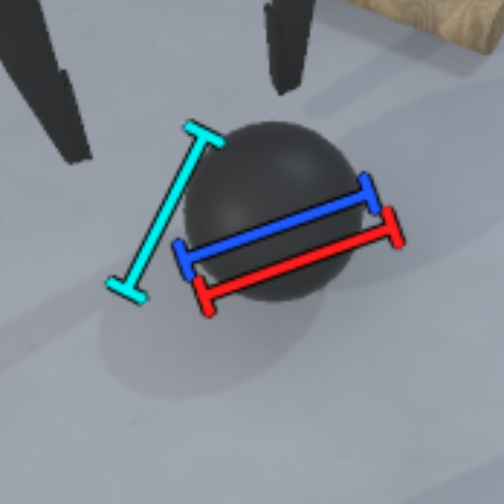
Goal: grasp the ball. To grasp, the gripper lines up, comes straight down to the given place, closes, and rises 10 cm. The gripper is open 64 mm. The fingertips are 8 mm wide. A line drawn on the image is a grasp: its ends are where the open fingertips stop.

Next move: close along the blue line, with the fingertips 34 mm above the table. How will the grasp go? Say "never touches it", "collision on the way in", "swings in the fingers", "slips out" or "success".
success
